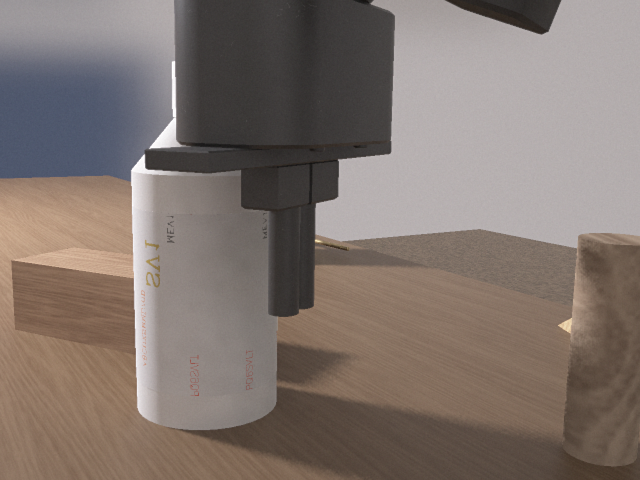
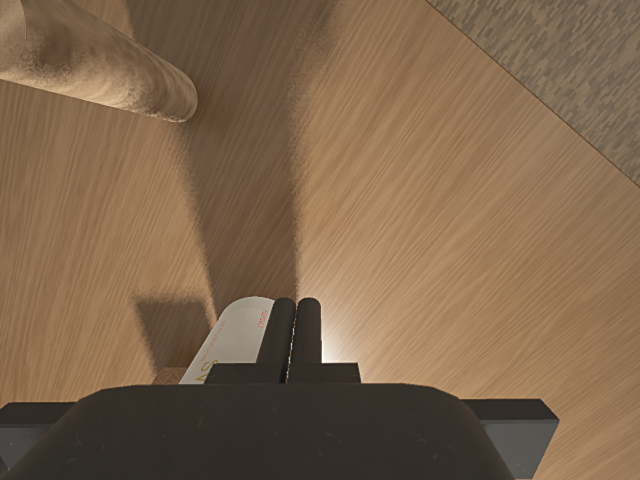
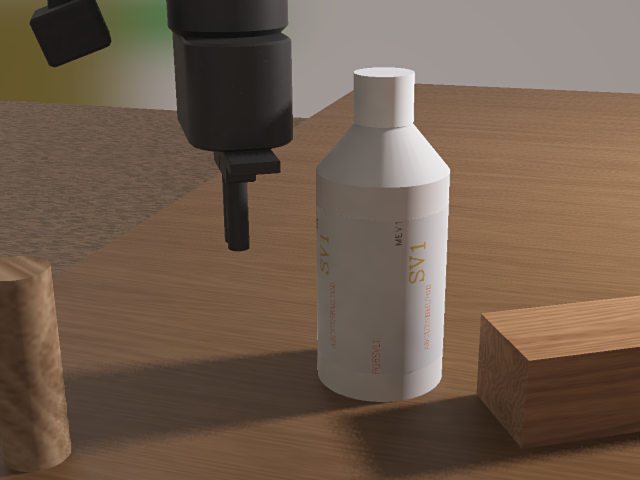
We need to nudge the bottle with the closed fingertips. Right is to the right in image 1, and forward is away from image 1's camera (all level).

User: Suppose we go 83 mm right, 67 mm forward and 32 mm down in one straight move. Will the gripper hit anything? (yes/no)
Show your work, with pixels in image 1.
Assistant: Path of the gripper's tip: [291, 309] to [474, 340]
Height above the table: 62 mm to 31 mm
Nothing is in the way.
Answer: no
